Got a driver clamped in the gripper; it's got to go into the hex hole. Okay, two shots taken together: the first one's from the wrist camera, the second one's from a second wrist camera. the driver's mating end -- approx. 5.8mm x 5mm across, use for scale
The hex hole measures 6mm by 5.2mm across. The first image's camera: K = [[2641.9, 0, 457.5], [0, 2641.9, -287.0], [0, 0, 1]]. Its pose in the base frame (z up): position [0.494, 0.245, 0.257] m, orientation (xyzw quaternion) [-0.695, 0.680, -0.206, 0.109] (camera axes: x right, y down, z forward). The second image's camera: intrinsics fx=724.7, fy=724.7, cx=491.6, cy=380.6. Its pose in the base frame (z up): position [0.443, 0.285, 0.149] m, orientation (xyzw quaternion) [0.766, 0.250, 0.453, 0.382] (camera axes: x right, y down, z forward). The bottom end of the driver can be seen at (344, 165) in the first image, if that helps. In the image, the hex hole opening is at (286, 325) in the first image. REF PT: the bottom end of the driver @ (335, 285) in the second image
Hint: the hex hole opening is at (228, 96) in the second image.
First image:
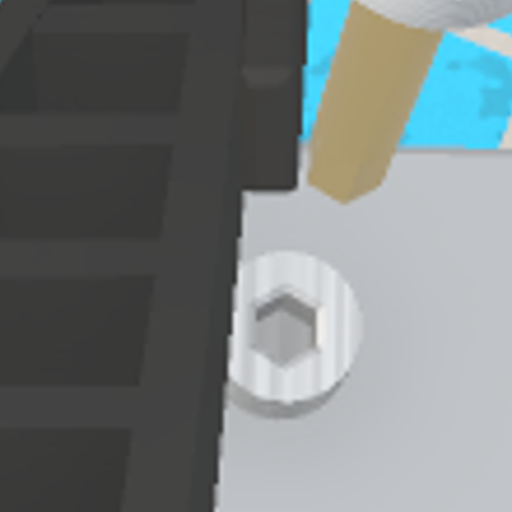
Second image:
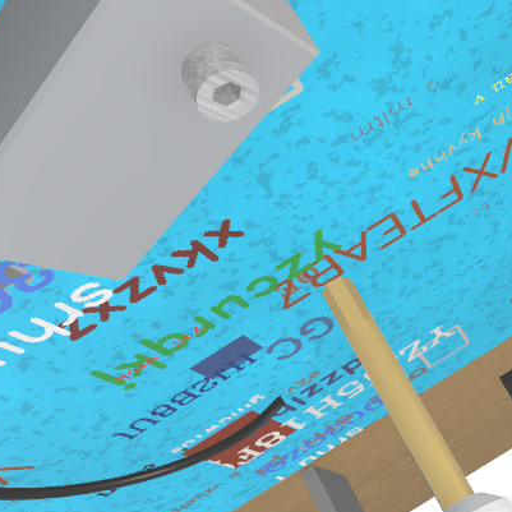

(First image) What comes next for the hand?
It's lined up and straight, so slide it straight in.
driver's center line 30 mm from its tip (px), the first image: (396, 21)
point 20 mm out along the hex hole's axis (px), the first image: (307, 268)
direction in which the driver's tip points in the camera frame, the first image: [-0.14, 0.43, 0.89]
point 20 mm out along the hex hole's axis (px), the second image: (269, 169)
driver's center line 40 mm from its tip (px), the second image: (443, 474)
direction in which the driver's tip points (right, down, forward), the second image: [-0.50, -0.81, 0.30]
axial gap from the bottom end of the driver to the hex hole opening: 48.9 mm
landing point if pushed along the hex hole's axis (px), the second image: (228, 96)
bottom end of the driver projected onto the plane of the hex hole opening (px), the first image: (286, 325)
